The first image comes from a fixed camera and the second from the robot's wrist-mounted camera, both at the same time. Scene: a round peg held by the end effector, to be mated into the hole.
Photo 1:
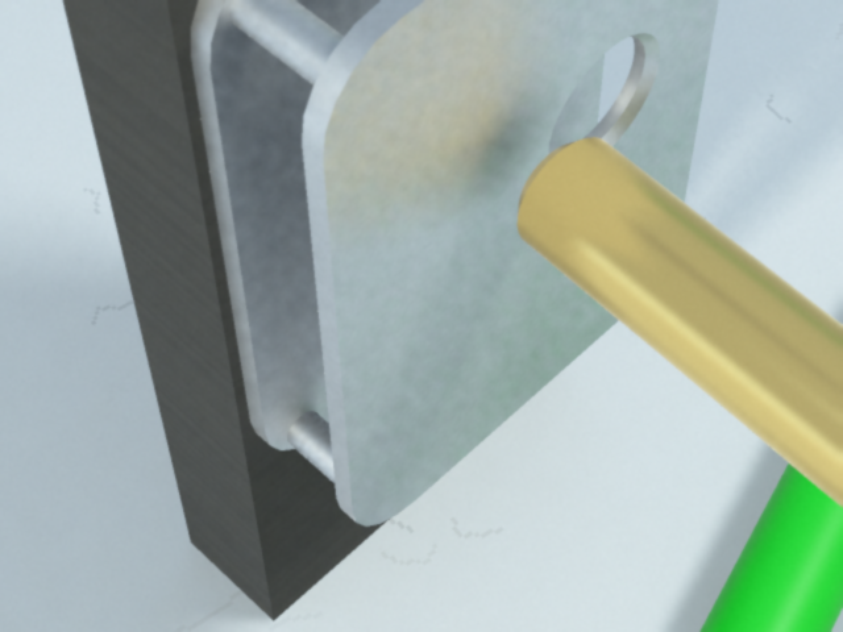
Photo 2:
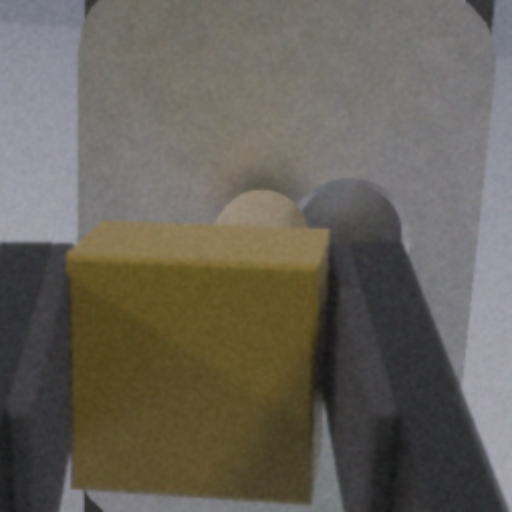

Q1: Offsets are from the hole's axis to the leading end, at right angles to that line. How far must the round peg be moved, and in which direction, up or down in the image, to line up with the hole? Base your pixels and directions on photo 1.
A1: 9.6 mm up
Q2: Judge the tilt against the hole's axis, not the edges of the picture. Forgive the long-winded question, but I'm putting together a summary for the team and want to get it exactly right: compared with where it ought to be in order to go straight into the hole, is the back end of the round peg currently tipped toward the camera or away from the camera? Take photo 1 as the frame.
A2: Toward
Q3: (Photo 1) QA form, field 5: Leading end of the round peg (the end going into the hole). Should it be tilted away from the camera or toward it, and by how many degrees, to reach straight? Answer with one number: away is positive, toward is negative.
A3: -6°
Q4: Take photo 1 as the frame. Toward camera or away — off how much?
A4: 8.0 mm toward the camera.
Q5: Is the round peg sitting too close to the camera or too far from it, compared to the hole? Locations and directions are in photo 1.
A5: Too close
